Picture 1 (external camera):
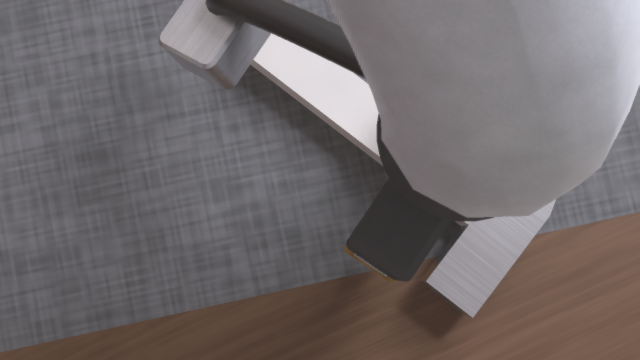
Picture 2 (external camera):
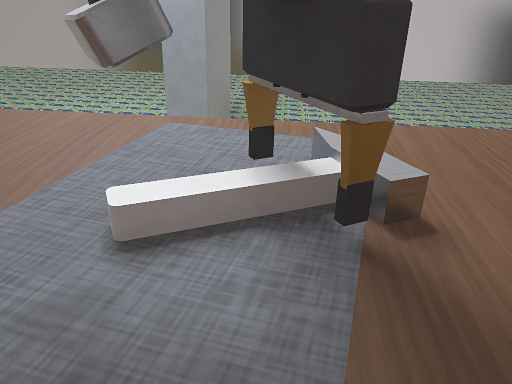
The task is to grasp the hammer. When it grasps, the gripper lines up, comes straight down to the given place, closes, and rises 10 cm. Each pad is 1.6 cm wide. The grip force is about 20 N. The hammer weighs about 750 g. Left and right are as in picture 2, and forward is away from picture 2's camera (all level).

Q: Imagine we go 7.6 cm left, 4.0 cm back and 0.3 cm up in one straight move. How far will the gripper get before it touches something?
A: All the way
